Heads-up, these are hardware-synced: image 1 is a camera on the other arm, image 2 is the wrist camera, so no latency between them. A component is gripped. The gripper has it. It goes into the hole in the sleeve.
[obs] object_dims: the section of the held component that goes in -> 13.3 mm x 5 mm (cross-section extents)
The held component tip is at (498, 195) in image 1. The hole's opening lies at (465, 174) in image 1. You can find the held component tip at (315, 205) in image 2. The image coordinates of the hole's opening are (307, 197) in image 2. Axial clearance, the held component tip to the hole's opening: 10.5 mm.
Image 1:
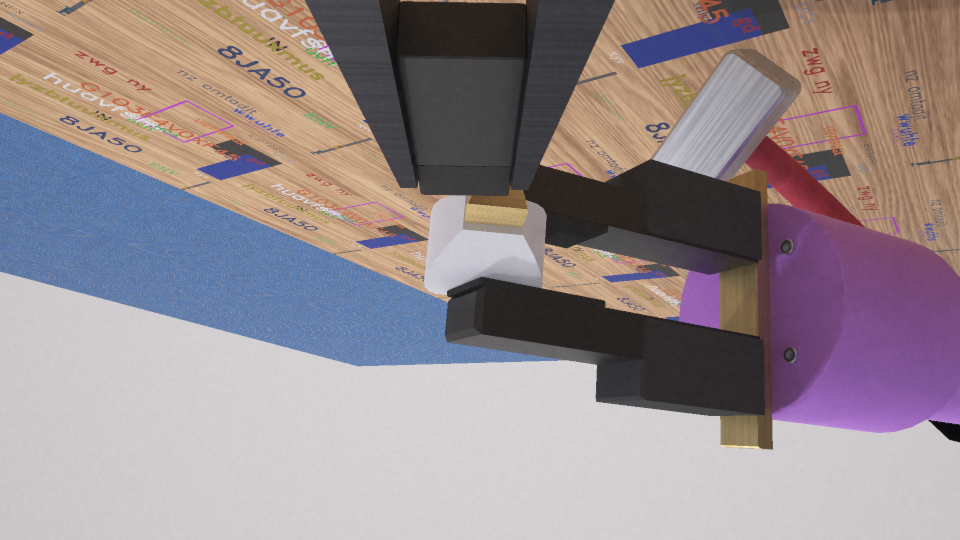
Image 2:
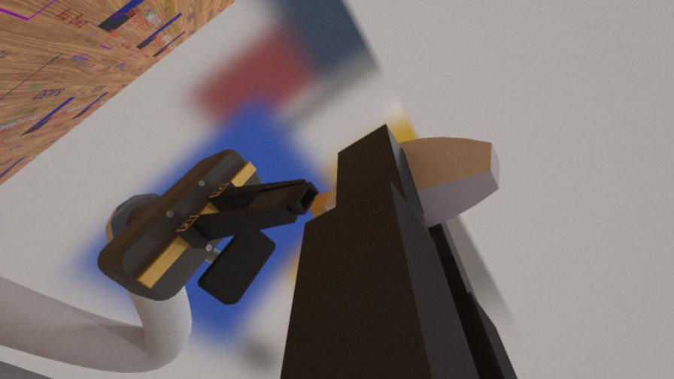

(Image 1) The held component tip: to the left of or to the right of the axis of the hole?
right
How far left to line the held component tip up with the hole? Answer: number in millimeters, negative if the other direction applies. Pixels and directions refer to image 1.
7.0
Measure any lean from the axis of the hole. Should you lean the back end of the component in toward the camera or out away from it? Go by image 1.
toward
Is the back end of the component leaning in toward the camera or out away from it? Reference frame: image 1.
away
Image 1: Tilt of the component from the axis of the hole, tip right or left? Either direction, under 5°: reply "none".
none
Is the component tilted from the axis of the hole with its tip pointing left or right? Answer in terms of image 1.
right
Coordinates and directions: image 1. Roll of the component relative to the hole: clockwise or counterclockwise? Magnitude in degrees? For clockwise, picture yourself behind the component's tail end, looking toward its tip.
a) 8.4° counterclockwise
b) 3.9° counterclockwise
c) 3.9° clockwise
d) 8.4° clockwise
b
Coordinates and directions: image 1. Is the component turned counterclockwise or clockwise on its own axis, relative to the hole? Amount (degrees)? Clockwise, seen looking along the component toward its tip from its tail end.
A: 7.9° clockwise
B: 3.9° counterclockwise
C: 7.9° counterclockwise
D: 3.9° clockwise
B
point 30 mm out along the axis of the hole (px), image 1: (466, 225)
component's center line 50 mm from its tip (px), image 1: (484, 256)
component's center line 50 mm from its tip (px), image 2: (403, 185)
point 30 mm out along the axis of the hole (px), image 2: (350, 190)
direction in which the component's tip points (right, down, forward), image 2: [-0.75, 0.19, 0.64]
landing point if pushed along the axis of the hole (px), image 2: (301, 207)
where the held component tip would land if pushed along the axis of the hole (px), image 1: (500, 175)
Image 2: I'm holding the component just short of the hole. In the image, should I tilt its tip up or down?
Up
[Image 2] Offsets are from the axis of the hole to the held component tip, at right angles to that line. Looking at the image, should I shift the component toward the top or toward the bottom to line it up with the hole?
Shift it toward the top of the image.
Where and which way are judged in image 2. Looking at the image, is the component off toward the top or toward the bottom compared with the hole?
It's off toward the bottom of the image.
